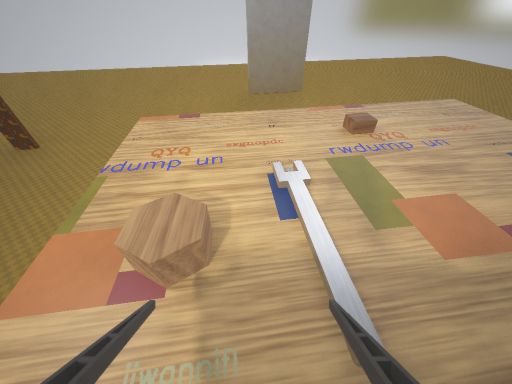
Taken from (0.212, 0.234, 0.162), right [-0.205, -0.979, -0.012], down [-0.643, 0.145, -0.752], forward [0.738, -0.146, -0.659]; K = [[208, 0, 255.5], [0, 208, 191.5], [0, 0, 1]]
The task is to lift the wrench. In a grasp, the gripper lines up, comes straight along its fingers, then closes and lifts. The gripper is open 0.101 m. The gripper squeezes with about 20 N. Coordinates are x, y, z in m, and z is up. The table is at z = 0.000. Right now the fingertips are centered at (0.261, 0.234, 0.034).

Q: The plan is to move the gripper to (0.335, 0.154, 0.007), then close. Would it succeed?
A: Yes

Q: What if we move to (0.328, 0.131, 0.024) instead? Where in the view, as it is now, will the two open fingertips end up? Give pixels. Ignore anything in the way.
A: (286, 207) and (395, 206)

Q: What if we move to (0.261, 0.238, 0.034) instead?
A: (148, 305) and (322, 305)
